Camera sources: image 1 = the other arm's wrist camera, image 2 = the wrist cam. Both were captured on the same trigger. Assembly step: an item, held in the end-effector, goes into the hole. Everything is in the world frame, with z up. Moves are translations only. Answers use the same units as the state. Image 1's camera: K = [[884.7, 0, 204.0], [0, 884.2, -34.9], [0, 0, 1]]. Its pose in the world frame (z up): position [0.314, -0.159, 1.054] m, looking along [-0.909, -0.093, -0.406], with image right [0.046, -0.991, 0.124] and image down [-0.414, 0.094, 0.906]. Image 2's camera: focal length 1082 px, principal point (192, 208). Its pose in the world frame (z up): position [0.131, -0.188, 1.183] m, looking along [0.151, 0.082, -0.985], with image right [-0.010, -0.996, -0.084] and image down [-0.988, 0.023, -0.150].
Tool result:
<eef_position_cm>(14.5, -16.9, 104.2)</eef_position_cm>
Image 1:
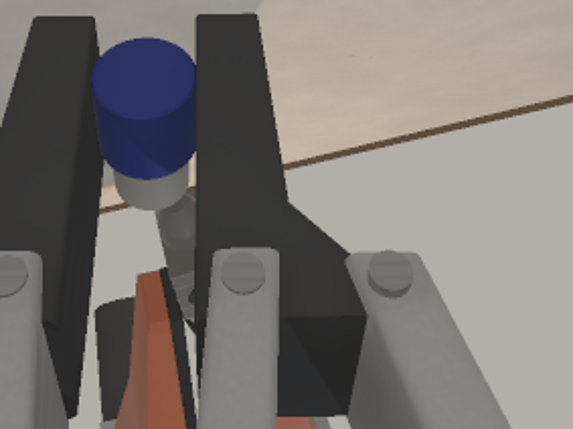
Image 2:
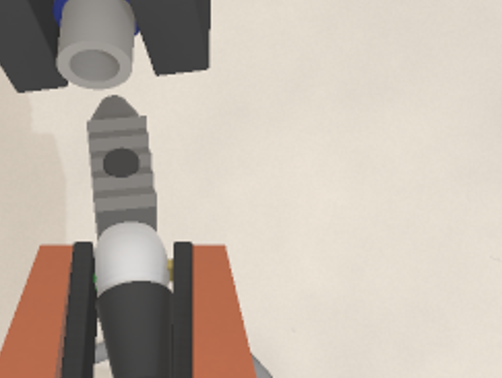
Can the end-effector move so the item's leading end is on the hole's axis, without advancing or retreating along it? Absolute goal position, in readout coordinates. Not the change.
(14.5, -16.6, 104.2)
